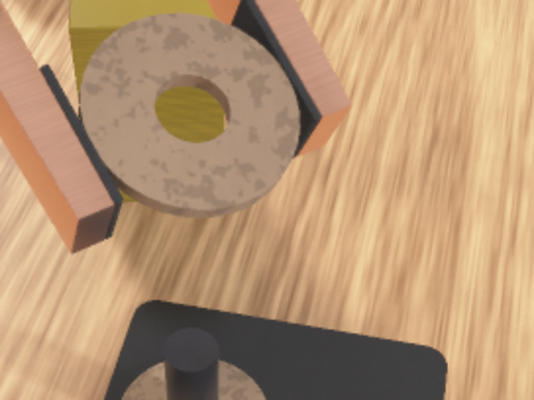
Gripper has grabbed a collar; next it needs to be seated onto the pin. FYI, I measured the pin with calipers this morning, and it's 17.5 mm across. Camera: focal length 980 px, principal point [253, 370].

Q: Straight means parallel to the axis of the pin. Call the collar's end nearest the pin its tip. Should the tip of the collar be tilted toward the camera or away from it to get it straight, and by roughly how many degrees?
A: Toward the camera, 19°
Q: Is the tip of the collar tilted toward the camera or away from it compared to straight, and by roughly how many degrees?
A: Away from the camera, 19°
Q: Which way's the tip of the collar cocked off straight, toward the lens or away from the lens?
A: Away
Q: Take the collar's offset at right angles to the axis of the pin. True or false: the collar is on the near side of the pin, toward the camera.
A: False
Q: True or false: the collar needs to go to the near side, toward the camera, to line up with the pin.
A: True
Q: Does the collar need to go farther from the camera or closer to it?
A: Closer to the camera, by 2.3 mm.
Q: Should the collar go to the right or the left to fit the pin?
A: It should go to the left.
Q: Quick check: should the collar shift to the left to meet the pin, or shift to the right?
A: It should shift to the left.
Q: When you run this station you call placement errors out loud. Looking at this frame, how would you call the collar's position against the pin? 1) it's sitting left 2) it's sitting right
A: 2
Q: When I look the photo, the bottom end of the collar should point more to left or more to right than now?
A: right
